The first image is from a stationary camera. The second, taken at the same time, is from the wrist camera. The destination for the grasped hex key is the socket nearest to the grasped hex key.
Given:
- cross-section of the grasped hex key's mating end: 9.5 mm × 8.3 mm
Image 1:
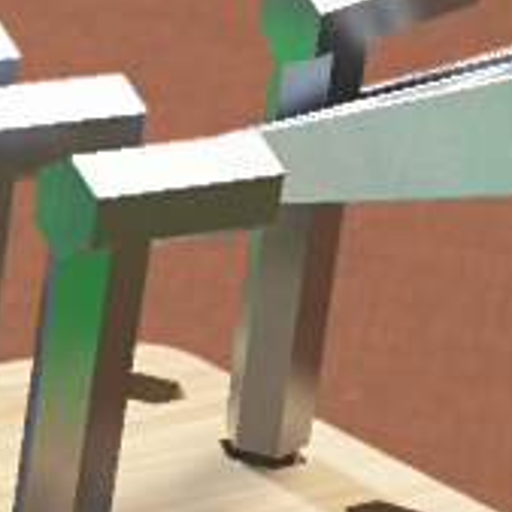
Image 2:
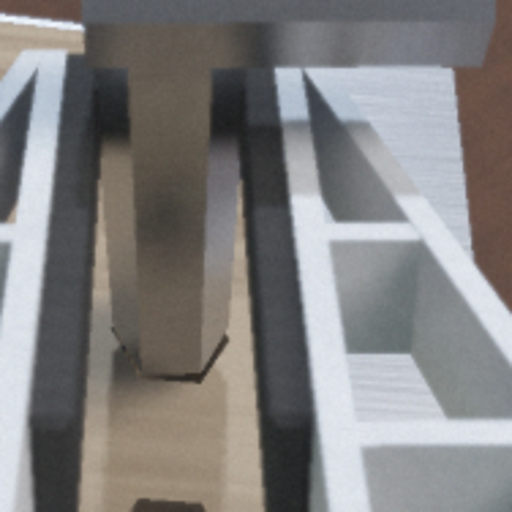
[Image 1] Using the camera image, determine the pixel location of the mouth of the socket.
(262, 451)
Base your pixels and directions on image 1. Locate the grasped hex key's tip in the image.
(266, 438)
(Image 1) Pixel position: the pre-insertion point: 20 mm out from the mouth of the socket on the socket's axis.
(292, 276)
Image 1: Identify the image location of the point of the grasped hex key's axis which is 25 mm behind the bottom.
(293, 236)
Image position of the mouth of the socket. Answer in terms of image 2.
(170, 334)
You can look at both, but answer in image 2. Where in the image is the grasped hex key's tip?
(170, 329)
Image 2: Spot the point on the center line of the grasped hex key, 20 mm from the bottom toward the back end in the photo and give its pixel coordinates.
(170, 222)
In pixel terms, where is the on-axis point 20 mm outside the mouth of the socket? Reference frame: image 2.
(218, 203)
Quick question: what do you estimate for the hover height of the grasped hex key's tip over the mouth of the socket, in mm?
1.8
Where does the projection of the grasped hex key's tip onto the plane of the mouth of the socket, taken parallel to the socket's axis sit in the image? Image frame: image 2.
(167, 340)
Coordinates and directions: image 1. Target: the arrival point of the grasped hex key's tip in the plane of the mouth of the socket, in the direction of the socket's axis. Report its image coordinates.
(263, 453)
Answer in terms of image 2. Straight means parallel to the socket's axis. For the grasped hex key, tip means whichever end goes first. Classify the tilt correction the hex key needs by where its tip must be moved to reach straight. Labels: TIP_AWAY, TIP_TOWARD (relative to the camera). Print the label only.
TIP_TOWARD
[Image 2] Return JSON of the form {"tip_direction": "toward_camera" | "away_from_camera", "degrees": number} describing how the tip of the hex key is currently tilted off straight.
{"tip_direction": "away_from_camera", "degrees": 10}
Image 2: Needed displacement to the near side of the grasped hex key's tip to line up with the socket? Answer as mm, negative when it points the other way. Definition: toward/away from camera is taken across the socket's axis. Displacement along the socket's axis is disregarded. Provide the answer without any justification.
-0.6
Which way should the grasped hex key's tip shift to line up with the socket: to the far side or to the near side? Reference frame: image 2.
Far side
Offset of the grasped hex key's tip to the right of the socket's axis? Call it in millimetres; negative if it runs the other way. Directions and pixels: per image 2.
-0.1
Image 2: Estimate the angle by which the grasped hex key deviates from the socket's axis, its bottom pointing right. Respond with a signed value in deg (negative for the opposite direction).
8
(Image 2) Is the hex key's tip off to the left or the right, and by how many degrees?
The right, 8°
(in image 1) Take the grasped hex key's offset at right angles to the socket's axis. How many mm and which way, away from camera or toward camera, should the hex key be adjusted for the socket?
0.6 mm away from the camera.
